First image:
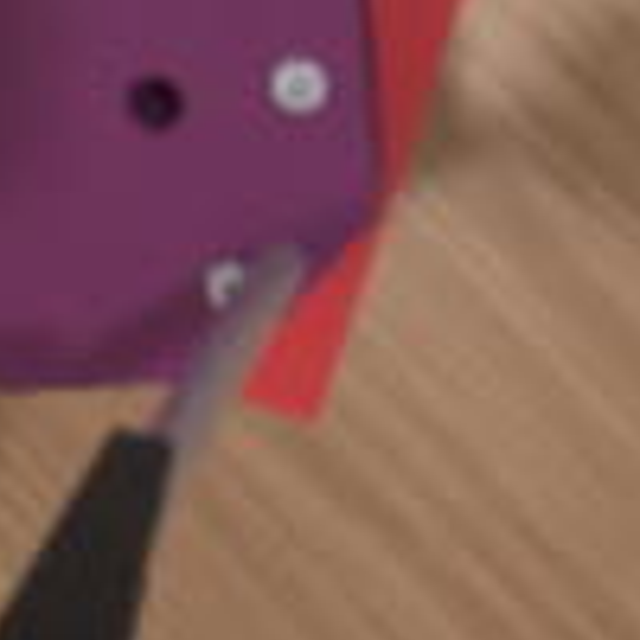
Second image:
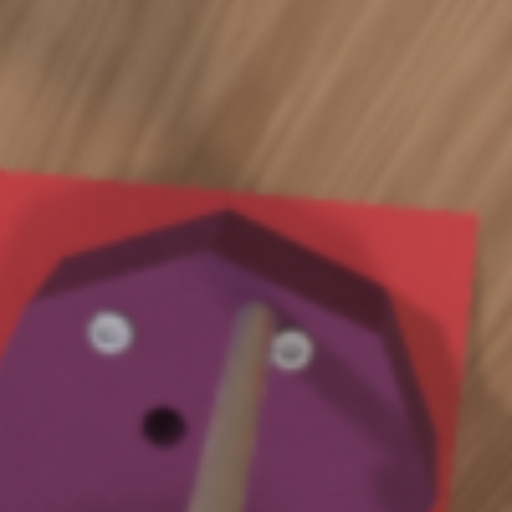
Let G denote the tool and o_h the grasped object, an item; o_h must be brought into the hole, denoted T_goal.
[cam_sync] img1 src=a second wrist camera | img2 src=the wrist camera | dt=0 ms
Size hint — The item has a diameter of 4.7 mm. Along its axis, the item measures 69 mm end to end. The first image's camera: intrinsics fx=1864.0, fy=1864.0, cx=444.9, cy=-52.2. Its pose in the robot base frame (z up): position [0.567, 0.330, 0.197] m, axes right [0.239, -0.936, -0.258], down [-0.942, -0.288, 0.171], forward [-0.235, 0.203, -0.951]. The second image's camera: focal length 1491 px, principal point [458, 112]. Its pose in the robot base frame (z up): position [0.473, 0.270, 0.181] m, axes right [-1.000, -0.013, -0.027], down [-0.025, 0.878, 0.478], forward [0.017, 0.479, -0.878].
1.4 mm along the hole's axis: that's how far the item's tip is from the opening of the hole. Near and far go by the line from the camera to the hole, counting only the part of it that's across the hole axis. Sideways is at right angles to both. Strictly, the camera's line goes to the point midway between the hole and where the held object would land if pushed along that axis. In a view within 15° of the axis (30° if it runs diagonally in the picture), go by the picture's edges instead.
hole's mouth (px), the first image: [153, 105]
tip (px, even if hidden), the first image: [280, 260]
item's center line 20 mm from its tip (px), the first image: [221, 363]
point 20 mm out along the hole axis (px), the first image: [109, 192]
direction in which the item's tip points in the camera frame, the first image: [0.15, -0.25, 0.96]
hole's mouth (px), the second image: [163, 428]
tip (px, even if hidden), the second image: [257, 320]
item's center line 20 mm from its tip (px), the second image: [235, 421]
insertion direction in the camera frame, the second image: [0.00, -0.24, 0.97]
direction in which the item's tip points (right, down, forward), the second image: [-0.02, -0.37, 0.93]
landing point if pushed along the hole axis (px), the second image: [258, 315]
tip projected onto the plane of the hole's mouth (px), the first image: [282, 254]

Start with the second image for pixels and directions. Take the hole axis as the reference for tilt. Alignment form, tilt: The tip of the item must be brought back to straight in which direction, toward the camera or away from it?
The tip must be brought back 6° away from the camera.

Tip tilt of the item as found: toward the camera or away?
As found, the tip is tilted 6° toward the camera.

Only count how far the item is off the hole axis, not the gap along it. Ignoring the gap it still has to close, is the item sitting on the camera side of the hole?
Yes

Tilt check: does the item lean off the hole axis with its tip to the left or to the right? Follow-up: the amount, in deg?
4° left

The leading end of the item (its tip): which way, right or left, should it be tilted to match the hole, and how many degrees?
Right, 4°

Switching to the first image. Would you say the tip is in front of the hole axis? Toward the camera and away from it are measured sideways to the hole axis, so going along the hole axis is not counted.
no

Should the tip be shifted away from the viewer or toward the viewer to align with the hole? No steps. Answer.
toward
